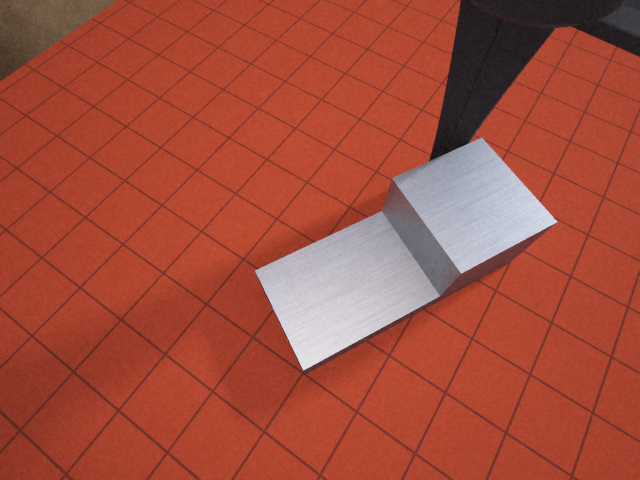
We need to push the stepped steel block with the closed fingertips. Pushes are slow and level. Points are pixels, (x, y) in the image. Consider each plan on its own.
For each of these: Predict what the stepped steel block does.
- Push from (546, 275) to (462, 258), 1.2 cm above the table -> It slides, and turns counterclockwise by about 15° (seen from above).
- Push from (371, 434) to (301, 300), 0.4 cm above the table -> It slides, and turns clockwise by about 25° (seen from above).
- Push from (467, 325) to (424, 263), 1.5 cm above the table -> It slides along with almost no turn.
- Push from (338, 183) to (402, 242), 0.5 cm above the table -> It slides along with almost no turn.
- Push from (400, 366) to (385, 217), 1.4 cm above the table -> It slides, and turns clockwise by about 50° (seen from above).
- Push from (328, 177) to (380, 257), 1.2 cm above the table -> It slides, and turns counterclockwise by about 25° (seen from above).
